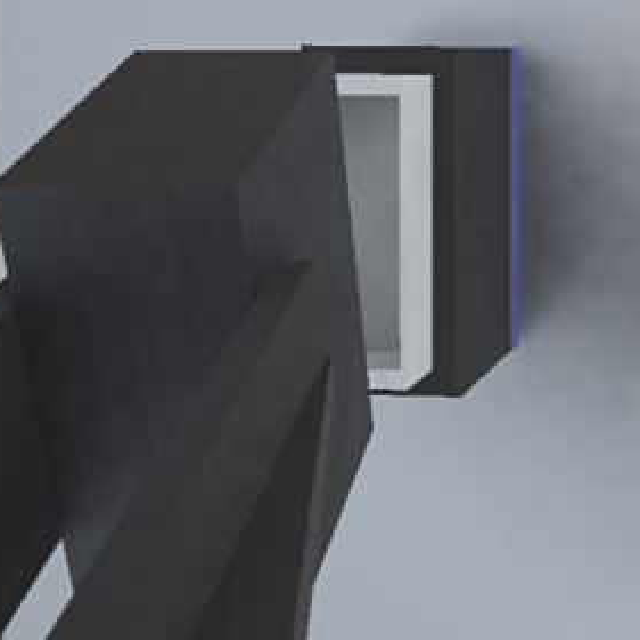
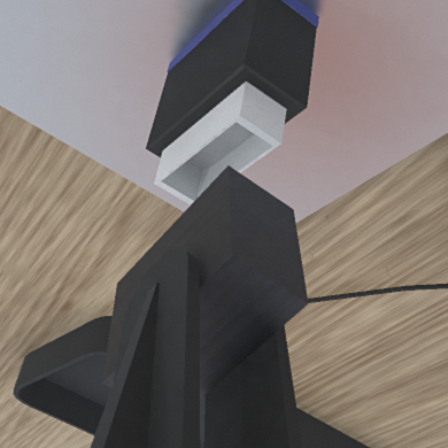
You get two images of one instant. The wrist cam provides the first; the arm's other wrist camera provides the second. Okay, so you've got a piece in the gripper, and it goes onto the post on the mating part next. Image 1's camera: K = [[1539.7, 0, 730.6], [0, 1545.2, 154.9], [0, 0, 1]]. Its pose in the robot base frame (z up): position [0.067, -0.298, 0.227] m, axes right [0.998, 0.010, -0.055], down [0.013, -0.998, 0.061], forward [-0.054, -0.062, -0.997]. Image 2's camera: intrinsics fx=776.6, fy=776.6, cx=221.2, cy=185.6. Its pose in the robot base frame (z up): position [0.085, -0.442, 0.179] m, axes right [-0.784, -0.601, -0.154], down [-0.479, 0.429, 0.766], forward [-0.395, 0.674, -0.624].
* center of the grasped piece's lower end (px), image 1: [261, 248]
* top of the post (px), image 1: [351, 233]
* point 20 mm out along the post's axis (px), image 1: [290, 255]
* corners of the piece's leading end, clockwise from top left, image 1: [136, 49], [334, 49], [374, 427], [196, 427]
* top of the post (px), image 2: [214, 164]
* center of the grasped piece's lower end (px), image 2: [202, 246]
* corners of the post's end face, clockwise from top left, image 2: [153, 183], [239, 115], [281, 143], [193, 206]
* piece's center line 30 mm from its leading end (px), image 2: [201, 343]
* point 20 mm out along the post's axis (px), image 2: [200, 231]
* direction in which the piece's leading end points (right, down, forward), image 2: [-0.01, -0.55, 0.83]
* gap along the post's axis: 22.6 mm
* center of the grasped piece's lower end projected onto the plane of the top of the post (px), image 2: [218, 170]
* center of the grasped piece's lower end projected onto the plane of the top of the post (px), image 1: [334, 223]
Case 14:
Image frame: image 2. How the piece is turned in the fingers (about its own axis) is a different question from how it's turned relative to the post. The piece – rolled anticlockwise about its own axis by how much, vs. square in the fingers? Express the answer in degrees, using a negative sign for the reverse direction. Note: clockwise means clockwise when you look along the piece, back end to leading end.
0
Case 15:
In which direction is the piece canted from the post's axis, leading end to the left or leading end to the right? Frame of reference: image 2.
left
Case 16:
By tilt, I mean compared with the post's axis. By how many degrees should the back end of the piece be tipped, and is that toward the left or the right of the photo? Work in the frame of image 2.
7°, toward the left.
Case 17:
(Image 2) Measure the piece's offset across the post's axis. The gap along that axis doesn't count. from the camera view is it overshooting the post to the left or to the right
to the right
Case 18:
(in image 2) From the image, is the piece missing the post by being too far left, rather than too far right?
No
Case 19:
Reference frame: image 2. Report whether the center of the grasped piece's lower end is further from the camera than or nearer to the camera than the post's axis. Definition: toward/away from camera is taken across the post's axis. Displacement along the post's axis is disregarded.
further
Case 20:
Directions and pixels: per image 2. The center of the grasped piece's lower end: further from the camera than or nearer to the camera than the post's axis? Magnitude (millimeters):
further, 1.8 mm
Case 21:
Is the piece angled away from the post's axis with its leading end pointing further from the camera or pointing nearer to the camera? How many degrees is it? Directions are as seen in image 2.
further, 19°
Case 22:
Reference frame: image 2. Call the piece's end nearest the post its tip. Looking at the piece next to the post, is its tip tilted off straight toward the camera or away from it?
Its tip is tilted off away from the camera.
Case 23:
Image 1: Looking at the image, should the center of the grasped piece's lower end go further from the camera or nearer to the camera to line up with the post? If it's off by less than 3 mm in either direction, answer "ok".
ok
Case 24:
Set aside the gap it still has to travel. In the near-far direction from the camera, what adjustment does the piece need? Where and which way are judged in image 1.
Move it nearer the camera.
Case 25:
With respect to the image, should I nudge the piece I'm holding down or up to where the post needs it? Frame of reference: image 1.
down
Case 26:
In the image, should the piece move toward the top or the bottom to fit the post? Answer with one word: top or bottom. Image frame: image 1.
bottom
